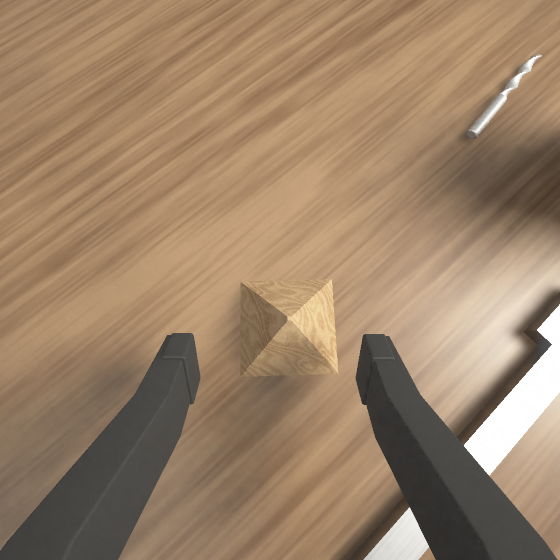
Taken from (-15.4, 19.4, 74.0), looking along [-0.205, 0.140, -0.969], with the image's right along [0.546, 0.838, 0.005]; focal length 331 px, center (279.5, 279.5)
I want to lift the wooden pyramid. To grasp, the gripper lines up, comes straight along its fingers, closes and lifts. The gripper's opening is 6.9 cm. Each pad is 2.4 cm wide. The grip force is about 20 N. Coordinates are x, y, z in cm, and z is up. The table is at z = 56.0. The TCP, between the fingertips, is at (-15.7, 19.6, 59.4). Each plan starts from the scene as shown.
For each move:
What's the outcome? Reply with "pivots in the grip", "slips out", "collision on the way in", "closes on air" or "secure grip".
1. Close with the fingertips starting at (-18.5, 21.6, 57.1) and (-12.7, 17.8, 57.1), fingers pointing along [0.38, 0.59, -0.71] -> collision on the way in
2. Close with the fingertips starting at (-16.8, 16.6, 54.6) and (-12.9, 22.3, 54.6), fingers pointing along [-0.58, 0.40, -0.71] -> collision on the way in
